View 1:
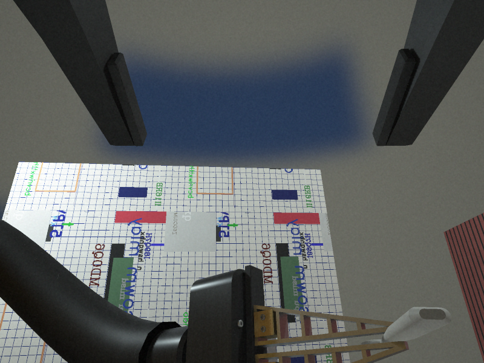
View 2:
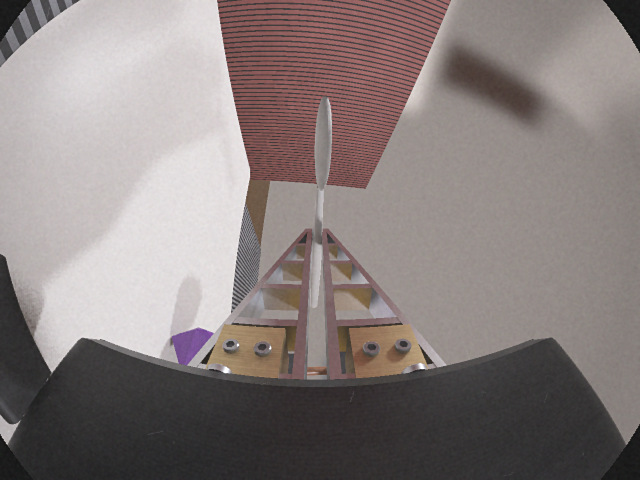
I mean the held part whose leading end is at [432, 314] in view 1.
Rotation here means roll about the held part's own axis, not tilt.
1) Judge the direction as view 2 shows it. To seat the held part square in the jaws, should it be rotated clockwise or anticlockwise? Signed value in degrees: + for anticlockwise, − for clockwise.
-5
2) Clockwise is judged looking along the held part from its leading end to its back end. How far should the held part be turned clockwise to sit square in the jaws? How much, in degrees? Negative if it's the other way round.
-5
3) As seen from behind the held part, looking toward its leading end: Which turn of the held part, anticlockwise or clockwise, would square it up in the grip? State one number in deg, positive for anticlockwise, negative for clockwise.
-5
